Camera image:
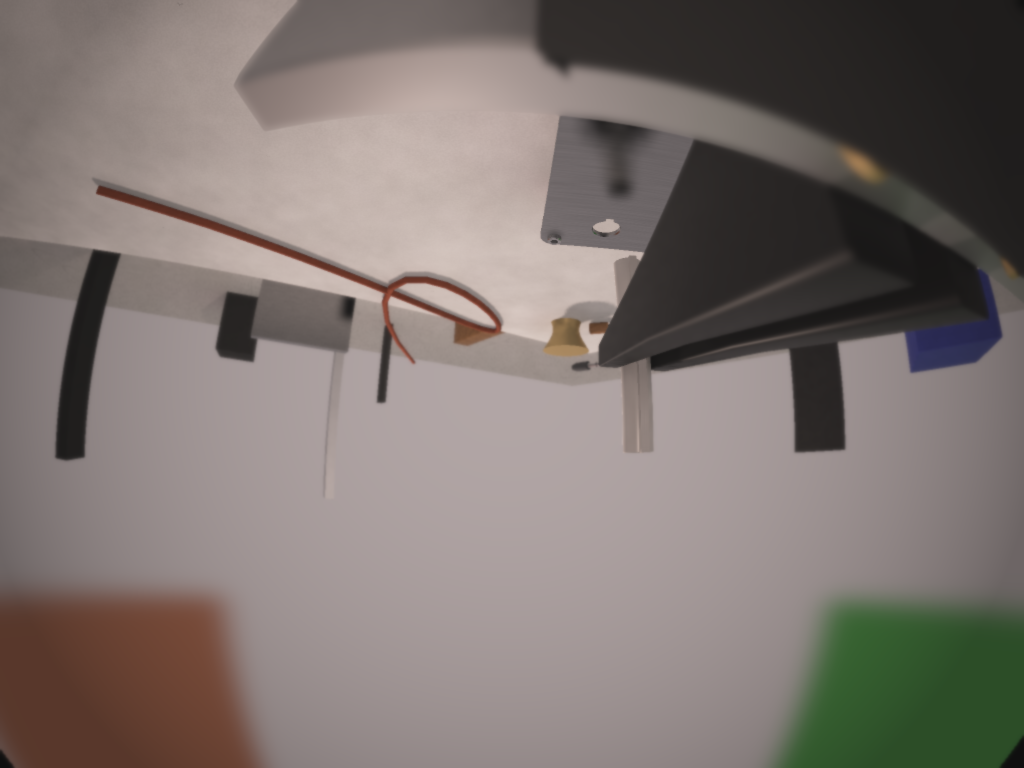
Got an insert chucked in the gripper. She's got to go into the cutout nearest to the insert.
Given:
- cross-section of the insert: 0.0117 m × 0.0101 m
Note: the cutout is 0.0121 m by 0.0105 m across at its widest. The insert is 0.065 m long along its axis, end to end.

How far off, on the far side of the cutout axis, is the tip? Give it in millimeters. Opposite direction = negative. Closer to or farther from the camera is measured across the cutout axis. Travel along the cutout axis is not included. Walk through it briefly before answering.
Tip at [627, 263], cutout at [606, 229]
Gap along the axis ≈ 16.4 mm
Pushed straight in, it lands at [623, 224]
Its miss has a component of 3.6 px closer to the camera
Scale that way ≈ 1.39 px/mm
Offset = 3.6 / 1.39 = 2.6 mm
So: -2.6
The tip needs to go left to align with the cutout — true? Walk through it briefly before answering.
Tip at [627, 263], cutout at [606, 229]
Gap along the axis ≈ 16.4 mm
Pushed straight in, it lands at [623, 224]
Its miss has a component of 17.6 px right
Scale that way ≈ 2.64 px/mm
Offset = 17.6 / 2.64 = 6.7 mm
So: Yes
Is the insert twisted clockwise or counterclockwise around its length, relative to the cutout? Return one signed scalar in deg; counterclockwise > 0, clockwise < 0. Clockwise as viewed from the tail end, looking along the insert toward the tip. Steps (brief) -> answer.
Across its tip, its midline runs from [613, 262] to [640, 264]
Matched to the cutout, that would run from [613, 262] to [640, 264]
So it's rolled about 0°
So: 0
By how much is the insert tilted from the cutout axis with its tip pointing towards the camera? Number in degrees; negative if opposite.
+1
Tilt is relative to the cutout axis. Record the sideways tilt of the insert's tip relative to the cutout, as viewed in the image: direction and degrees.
Left, 2°
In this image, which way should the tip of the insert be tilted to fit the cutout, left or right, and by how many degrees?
Right, 2 degrees
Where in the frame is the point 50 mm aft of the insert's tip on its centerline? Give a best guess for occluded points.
[637, 405]
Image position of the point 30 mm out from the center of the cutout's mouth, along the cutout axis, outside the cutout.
[610, 302]
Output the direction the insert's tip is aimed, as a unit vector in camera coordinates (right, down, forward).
[0.01, -0.98, 0.18]
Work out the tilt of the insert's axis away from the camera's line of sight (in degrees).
64°
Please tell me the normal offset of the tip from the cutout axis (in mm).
7.2 mm
